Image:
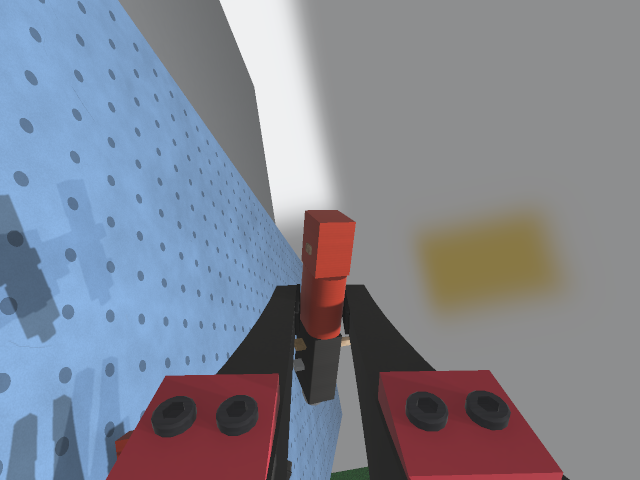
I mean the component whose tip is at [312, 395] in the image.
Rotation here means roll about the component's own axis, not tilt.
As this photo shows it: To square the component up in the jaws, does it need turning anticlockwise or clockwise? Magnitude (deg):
Clockwise, 19°
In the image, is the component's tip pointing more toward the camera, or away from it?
Away
